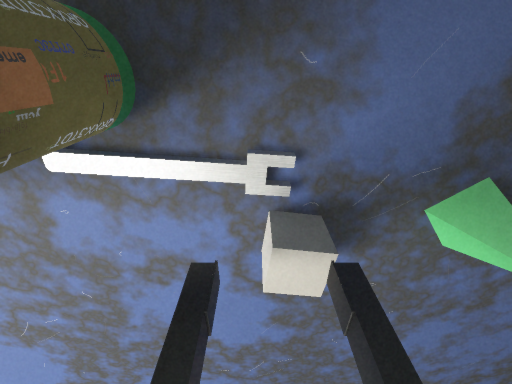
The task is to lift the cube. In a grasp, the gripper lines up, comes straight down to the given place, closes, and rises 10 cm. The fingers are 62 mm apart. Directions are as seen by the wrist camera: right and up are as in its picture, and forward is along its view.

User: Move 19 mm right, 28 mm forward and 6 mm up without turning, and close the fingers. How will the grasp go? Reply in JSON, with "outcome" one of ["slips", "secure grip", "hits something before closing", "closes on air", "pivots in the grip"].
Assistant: {"outcome": "secure grip"}

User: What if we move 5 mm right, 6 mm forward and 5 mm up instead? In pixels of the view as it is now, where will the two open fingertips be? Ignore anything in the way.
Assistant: [229, 260] and [334, 260]

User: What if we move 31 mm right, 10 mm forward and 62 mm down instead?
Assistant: [272, 366] and [373, 366]

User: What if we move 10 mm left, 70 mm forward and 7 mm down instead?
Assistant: [220, 251] and [290, 251]

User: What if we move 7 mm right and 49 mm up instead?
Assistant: [232, 185] and [341, 185]

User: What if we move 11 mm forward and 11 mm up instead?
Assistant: [221, 247] and [322, 247]

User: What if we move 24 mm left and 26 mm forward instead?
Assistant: [189, 258] and [280, 258]
